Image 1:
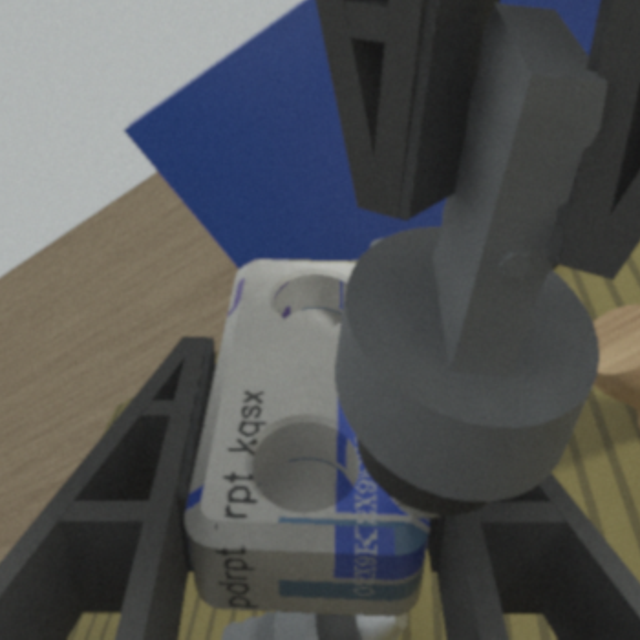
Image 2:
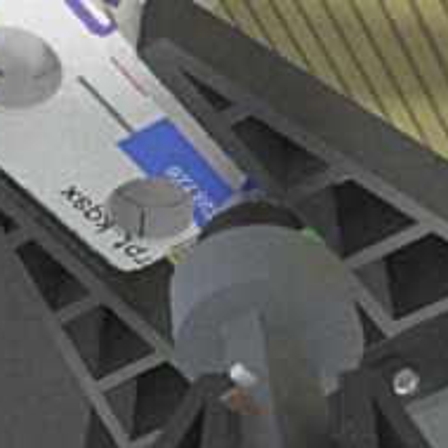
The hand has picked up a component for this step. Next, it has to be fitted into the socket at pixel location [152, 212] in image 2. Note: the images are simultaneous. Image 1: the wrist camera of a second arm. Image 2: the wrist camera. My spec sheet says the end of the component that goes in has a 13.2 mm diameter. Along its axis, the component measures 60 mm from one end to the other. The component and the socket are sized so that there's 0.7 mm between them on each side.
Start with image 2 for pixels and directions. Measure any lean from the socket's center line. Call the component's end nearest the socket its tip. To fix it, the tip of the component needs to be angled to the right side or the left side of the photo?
It needs to be angled to the right side.
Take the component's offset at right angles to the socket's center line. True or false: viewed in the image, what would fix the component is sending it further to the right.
False
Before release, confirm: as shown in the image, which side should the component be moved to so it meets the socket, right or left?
Left
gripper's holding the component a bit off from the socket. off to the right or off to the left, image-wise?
to the right
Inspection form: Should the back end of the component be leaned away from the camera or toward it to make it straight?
The back end should be leaned 3° away from the camera.
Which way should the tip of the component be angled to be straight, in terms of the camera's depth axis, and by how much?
Toward the camera, 3°
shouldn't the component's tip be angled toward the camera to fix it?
yes
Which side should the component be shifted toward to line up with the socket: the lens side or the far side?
the far side
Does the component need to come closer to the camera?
No.
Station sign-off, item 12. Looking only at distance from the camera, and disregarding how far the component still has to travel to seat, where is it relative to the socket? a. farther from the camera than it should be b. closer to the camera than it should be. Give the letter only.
b
